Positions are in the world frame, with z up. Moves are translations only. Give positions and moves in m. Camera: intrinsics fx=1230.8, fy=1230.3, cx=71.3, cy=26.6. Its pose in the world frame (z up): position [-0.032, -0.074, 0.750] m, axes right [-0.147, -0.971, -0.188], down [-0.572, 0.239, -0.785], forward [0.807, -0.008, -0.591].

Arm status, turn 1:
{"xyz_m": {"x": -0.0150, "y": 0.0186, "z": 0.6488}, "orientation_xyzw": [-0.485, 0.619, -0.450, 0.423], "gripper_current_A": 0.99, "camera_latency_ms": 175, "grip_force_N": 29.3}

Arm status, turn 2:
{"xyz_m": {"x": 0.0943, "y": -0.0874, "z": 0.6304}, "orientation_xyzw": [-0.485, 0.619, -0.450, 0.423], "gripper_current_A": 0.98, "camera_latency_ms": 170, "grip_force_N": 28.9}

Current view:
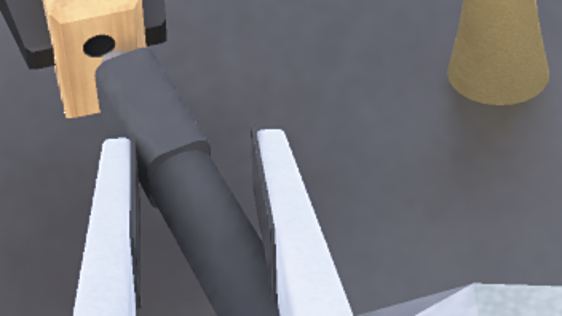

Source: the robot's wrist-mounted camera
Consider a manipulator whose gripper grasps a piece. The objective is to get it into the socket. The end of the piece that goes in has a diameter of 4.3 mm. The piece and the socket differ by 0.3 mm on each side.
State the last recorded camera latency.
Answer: 170 ms
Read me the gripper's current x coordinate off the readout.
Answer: 0.0943 m
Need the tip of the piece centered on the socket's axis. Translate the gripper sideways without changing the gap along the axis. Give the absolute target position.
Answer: {"x": 0.0945, "y": -0.0858, "z": 0.6295}
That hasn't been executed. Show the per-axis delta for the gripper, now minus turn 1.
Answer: {"x": 0.1093, "y": -0.1060, "z": -0.0184}
